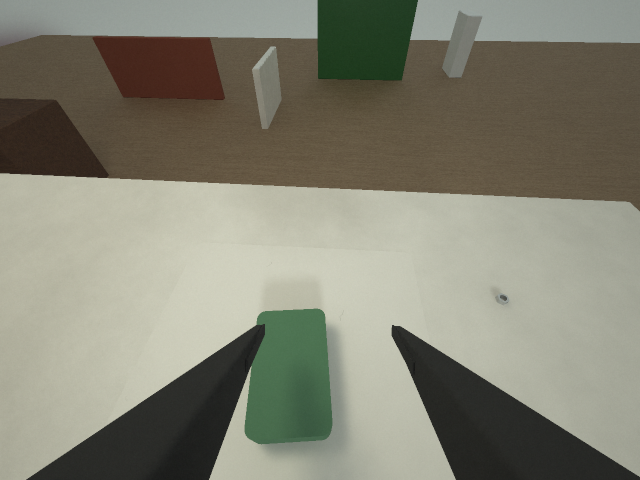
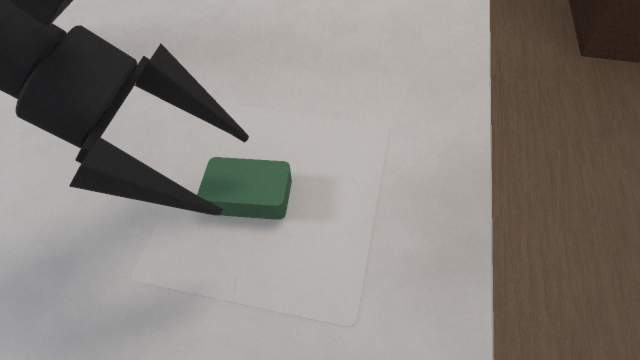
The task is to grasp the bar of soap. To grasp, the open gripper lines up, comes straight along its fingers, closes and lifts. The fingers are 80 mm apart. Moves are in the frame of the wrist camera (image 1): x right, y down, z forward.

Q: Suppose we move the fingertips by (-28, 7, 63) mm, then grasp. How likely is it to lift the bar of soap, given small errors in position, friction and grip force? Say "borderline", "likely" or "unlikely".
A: likely

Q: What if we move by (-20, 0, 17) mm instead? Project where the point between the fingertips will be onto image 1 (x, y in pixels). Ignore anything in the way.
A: (298, 321)

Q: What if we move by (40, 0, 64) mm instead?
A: (371, 304)
